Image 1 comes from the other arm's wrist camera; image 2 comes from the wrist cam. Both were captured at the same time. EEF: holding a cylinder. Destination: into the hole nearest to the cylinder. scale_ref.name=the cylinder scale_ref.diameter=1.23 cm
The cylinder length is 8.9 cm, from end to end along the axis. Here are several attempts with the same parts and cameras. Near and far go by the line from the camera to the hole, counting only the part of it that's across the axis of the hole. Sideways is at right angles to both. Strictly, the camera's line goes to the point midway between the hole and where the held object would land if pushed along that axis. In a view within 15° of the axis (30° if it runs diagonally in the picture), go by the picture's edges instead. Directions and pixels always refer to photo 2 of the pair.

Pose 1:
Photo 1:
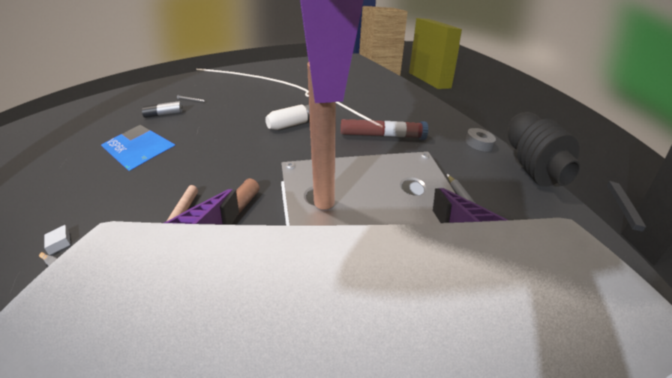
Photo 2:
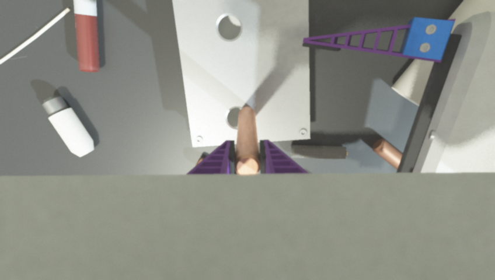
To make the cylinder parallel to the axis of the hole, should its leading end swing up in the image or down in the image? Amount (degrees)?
down, 3°
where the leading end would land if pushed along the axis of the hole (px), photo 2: [246, 114]
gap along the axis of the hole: 0.4 mm

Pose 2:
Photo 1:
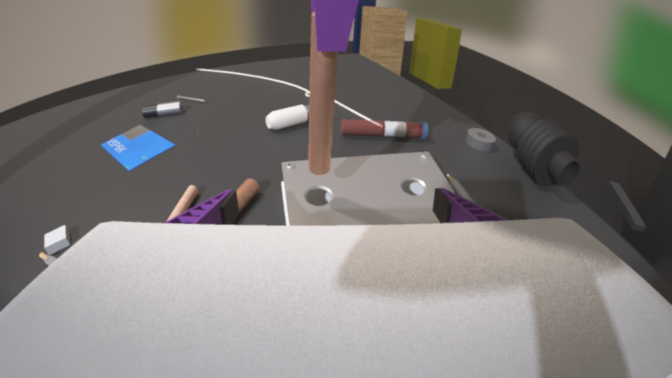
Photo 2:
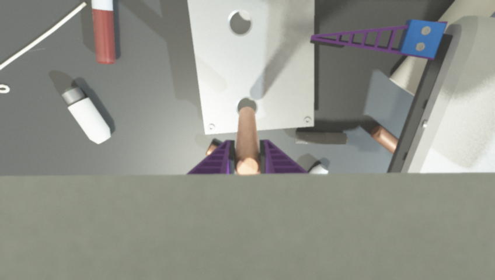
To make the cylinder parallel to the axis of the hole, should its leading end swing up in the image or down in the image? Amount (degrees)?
0°
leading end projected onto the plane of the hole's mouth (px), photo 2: [246, 107]
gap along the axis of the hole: 20.6 mm

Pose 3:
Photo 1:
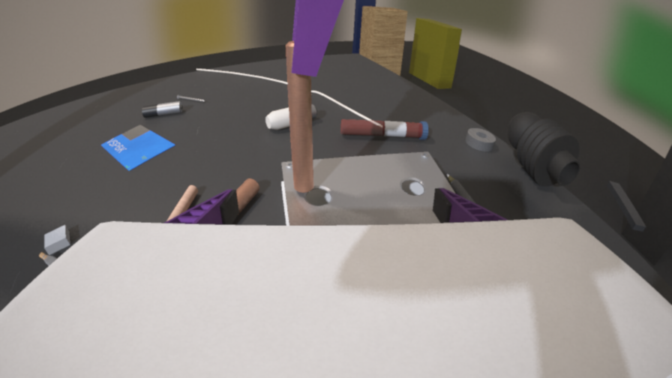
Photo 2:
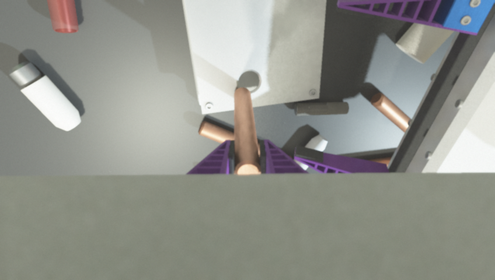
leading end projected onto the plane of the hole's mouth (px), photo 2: [241, 93]
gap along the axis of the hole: 1.9 mm

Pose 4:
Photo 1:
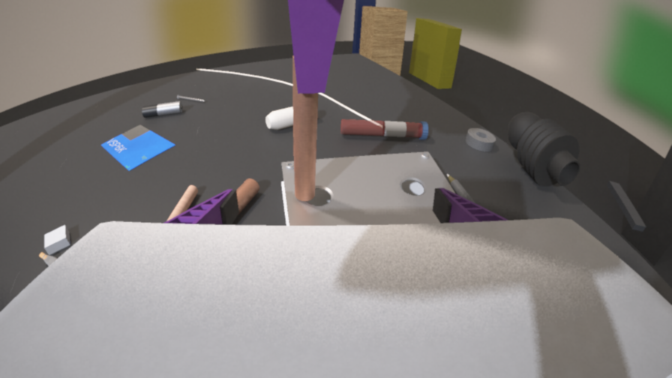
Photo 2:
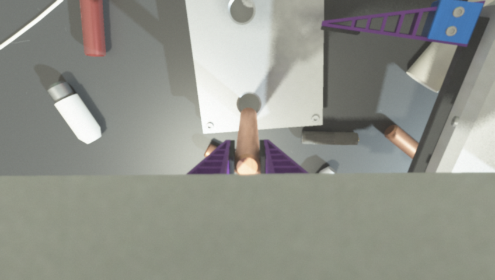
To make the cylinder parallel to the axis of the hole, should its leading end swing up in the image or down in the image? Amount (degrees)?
0°
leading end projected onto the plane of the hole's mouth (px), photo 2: [248, 115]
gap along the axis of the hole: 0.2 mm

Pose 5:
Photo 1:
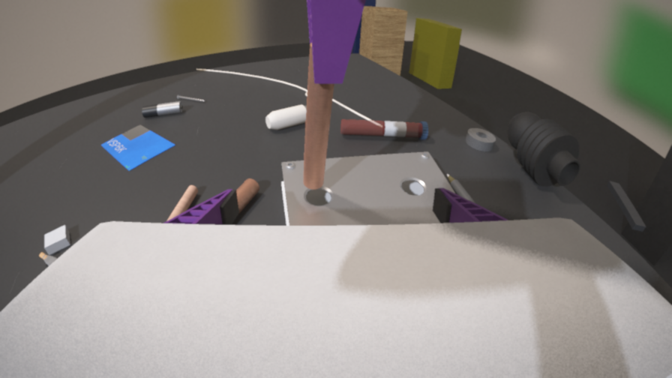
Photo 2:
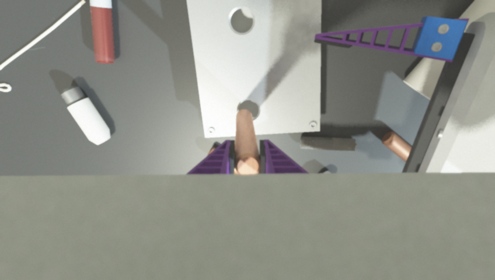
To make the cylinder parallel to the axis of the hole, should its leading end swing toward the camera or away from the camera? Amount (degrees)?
toward, 2°
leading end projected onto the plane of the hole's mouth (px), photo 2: [244, 114]
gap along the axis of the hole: 7.5 mm

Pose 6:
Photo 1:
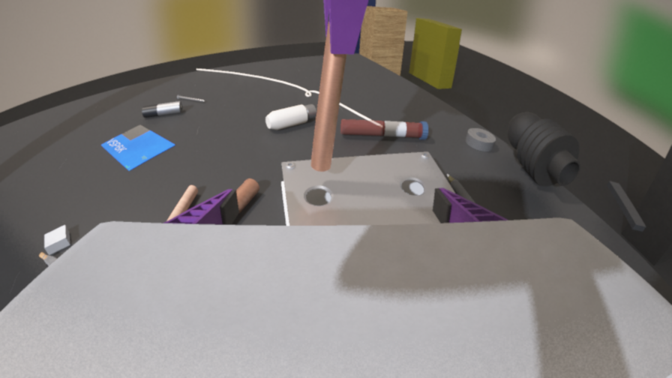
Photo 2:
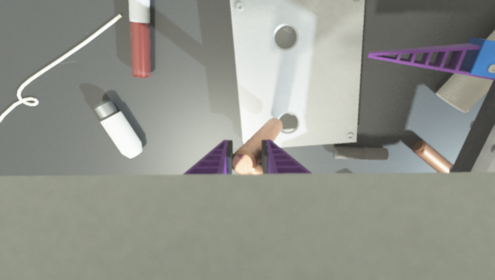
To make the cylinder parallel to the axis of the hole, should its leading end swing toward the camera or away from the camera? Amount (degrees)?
toward, 11°
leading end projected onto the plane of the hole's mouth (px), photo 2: [273, 120]
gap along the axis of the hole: 11.9 mm
